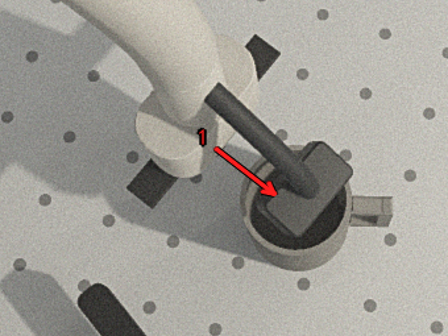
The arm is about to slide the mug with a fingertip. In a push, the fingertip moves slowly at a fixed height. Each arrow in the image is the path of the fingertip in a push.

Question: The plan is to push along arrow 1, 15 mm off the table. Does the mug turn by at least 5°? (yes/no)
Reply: no
